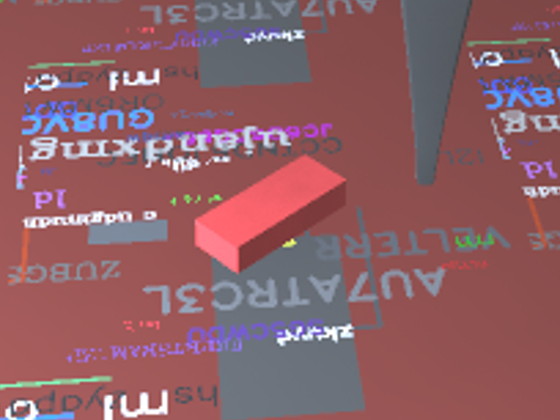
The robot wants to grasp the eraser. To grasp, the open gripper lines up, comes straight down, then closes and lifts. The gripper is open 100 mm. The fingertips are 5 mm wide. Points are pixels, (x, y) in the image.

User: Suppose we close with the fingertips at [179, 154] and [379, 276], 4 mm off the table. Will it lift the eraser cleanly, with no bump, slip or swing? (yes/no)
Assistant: yes
